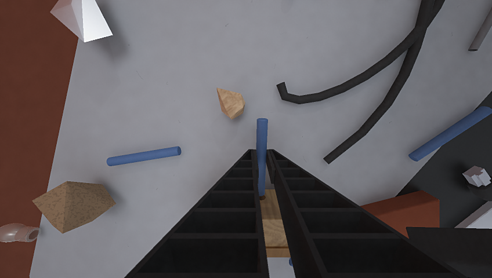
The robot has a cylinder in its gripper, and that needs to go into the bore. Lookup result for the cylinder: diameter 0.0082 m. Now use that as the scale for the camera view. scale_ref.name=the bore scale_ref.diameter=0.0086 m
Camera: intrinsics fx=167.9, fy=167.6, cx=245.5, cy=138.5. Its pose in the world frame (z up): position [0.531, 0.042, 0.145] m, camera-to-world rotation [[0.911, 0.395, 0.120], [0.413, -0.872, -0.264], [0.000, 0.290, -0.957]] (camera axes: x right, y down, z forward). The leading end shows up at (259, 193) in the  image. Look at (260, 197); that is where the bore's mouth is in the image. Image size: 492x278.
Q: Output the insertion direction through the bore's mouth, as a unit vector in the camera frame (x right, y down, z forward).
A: [0.00, 0.96, 0.29]

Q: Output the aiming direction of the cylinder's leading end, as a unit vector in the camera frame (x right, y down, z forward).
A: [0.00, 0.94, 0.33]

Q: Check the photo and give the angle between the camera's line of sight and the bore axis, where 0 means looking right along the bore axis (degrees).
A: 54°

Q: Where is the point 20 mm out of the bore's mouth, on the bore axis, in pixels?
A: (261, 176)

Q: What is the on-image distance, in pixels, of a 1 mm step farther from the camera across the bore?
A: 0.7

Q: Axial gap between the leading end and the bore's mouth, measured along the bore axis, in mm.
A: 4 mm

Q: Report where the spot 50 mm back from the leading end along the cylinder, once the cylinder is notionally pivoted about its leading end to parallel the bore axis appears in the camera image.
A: (261, 138)

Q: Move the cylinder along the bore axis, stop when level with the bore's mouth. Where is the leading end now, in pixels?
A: (259, 197)

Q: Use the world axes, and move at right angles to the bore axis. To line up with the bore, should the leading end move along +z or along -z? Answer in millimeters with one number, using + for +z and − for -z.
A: 0

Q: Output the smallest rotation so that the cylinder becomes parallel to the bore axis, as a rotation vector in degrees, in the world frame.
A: [-2, -1, 0]

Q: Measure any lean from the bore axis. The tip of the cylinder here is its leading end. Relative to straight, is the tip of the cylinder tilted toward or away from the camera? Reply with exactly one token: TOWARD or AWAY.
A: AWAY

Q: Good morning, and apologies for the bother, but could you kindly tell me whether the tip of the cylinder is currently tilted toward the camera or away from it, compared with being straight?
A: Away

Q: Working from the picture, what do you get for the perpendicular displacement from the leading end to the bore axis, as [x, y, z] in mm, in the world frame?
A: [0.7, 0.3, -0.1]

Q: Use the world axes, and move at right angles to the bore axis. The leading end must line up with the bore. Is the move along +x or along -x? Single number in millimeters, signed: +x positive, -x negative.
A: 1
